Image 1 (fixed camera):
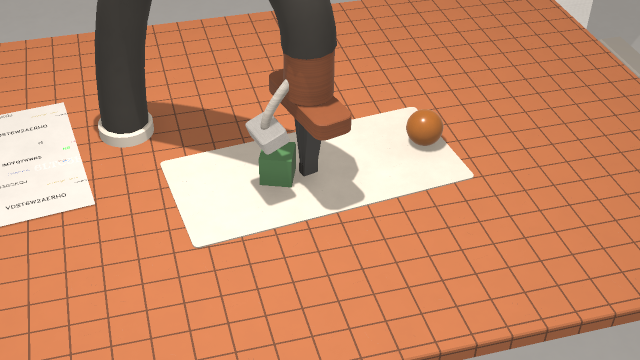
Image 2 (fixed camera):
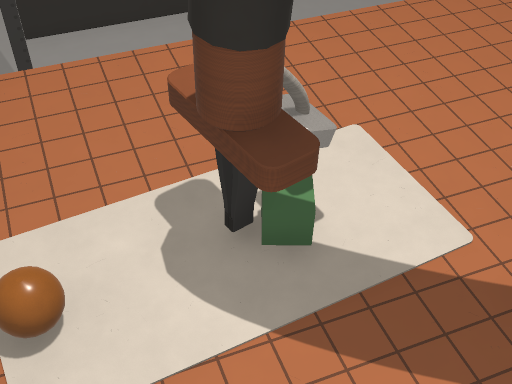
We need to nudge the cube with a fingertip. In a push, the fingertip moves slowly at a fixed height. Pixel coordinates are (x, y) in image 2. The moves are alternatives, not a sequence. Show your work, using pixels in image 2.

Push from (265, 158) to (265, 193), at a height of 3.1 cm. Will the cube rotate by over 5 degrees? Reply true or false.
Center of mass: (286, 209)
Looking along the push, its line passes 2.1 cm right of the center of mass.
Pushing on the right turns it counterclockwise.
Answer: true

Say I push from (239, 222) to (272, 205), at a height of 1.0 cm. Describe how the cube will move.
Center of mass: (286, 209)
Looking along the push, its line passes 2.4 cm left of the center of mass.
Pushing on the left turns it clockwise.
Answer: It slides, and turns clockwise by about 35° (seen from above).

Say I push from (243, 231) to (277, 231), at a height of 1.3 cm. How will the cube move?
Center of mass: (286, 209)
Looking along the push, its line passes 1.8 cm right of the center of mass.
Pushing on the right turns it counterclockwise.
Answer: It slides, and turns counterclockwise by about 35° (seen from above).
